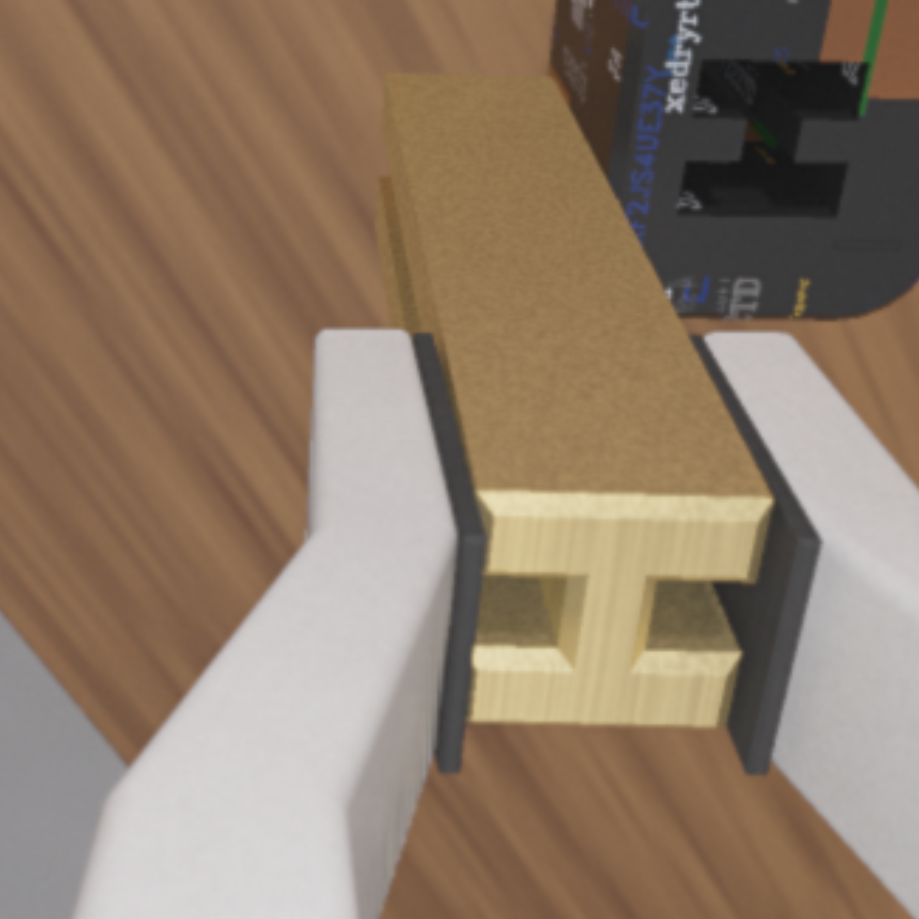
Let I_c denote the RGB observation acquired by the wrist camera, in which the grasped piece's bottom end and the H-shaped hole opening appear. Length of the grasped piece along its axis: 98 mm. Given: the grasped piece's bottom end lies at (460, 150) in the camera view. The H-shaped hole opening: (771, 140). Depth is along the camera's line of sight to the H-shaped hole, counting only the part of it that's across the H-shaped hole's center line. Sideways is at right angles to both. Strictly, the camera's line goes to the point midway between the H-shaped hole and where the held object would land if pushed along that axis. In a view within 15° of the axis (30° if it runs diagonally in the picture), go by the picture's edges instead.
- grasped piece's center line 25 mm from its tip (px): (484, 228)
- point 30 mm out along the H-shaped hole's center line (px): (851, 234)
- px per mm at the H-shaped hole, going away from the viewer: 6.9
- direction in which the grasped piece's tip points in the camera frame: [0.02, -0.47, 0.88]
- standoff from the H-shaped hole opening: 4.2 mm
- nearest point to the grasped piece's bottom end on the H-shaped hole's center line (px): (781, 152)
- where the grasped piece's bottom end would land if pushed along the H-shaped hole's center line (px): (456, 139)
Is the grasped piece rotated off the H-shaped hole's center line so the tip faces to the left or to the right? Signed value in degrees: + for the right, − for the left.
+1
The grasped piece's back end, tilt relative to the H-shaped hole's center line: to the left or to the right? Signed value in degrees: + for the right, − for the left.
-1
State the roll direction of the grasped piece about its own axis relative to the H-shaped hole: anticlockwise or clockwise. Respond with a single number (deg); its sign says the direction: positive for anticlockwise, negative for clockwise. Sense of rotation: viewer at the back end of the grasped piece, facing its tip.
0
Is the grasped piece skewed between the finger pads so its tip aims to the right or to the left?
right
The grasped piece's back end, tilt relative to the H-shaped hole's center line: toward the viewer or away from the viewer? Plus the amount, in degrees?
1 degree toward
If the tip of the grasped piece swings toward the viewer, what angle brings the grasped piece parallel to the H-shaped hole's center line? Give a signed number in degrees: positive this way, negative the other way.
+1
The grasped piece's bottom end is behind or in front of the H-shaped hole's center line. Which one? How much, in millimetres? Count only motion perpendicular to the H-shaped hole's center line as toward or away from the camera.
23.4 mm in front
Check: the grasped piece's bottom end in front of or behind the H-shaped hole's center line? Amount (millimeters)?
23.4 mm in front
